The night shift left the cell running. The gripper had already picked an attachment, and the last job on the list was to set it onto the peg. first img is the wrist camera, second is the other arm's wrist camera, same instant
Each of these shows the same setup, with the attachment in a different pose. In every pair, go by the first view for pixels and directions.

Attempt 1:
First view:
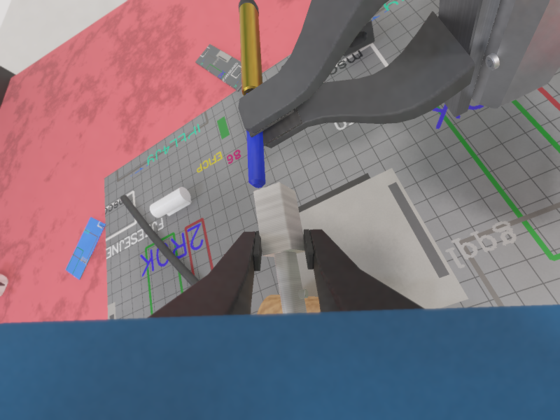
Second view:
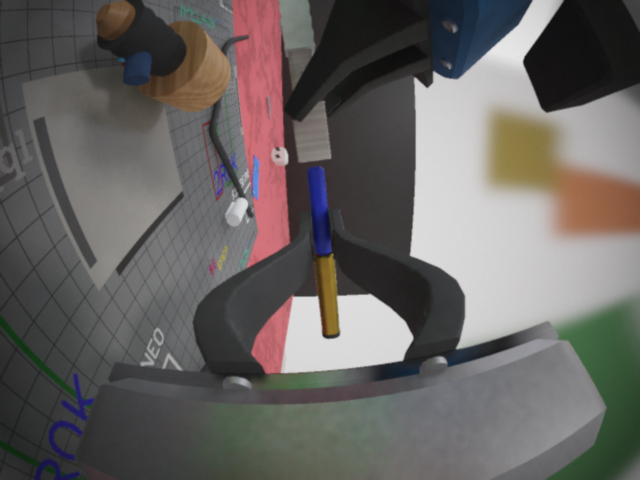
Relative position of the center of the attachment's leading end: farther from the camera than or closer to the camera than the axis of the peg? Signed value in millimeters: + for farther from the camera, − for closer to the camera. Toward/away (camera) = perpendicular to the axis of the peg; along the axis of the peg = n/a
-3
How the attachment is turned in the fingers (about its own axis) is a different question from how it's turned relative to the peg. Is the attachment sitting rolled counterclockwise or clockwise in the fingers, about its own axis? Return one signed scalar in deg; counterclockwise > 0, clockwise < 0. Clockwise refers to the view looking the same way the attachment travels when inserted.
27
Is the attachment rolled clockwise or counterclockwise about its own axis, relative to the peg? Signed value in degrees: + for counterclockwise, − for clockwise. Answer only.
3
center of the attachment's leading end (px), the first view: [274, 191]
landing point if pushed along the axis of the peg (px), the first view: [274, 182]

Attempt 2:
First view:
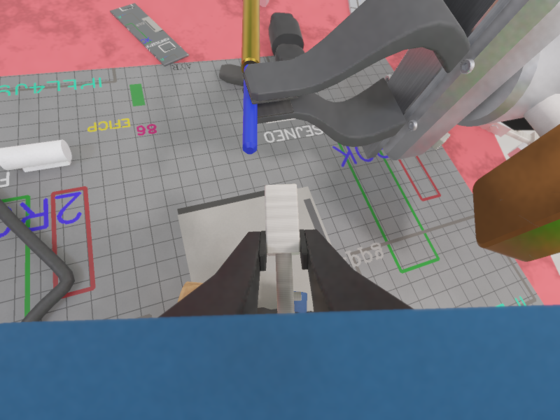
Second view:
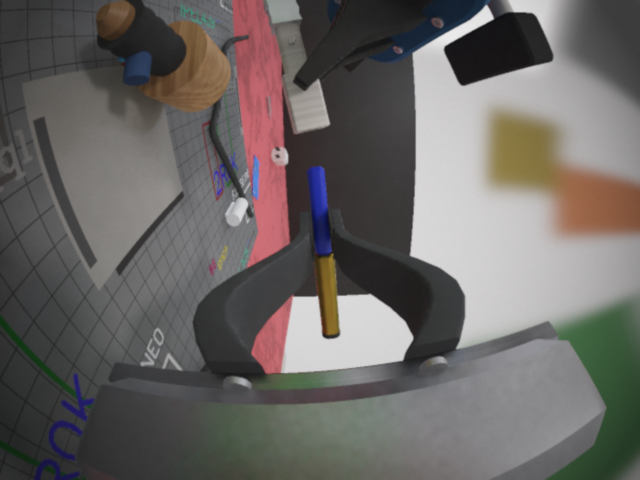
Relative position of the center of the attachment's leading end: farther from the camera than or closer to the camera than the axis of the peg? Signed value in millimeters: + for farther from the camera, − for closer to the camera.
1
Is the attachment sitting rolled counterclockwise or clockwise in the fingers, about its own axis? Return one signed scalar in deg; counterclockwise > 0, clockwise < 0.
0
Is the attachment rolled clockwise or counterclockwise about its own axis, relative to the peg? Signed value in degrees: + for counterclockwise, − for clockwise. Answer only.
9
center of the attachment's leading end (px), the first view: [280, 189]
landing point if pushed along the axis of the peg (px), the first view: [279, 152]
